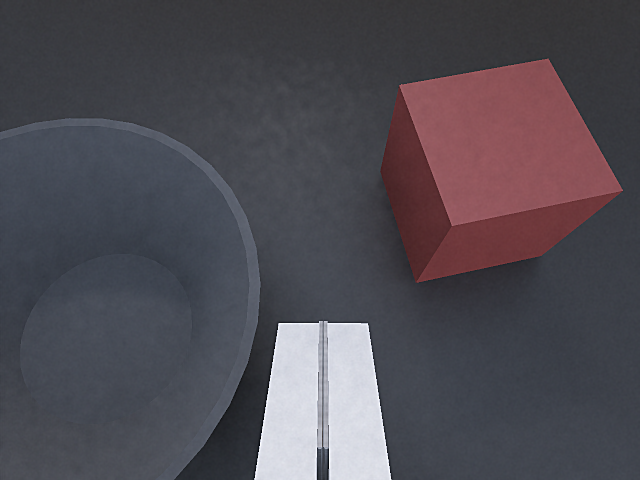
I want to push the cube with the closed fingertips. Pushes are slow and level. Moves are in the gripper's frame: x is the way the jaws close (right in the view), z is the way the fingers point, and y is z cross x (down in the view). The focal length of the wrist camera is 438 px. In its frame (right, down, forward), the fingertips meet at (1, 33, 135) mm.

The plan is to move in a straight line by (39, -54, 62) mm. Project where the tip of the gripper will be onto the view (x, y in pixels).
(424, 127)

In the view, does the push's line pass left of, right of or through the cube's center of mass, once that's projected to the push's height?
Left of it

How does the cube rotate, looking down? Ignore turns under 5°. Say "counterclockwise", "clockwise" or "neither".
clockwise
